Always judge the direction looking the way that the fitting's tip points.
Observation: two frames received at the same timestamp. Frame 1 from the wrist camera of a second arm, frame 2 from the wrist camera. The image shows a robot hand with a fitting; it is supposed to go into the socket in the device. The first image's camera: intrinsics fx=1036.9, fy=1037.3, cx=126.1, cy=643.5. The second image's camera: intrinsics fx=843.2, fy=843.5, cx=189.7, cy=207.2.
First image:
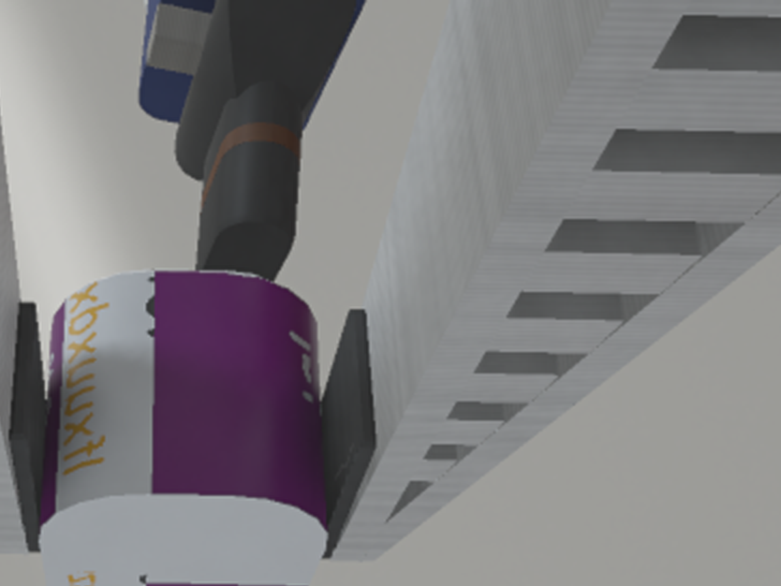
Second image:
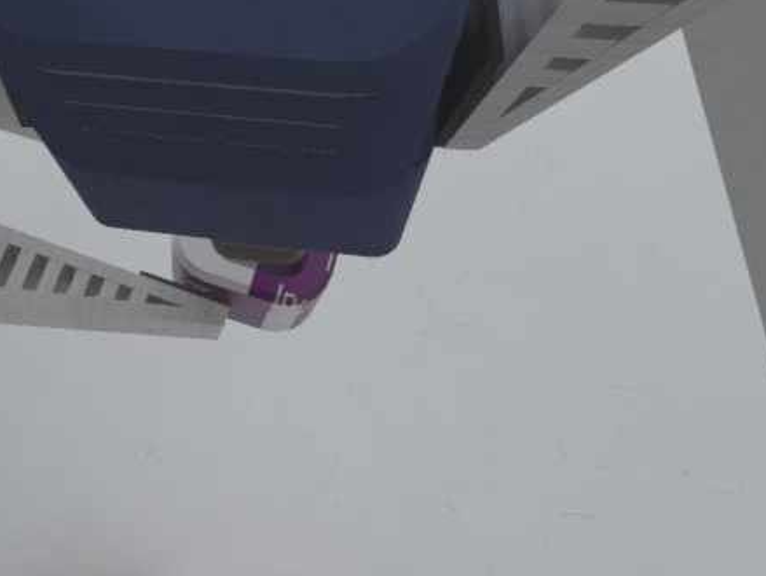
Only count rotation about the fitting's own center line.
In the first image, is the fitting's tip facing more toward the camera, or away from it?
toward
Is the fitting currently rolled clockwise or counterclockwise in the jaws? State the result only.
clockwise
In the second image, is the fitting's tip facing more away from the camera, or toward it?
away
